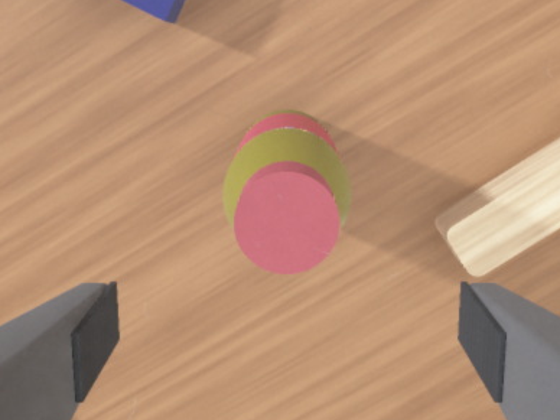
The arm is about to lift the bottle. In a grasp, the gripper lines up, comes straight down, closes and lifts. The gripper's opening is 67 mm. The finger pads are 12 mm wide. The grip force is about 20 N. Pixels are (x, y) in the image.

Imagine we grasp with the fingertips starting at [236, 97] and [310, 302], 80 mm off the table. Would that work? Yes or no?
Yes
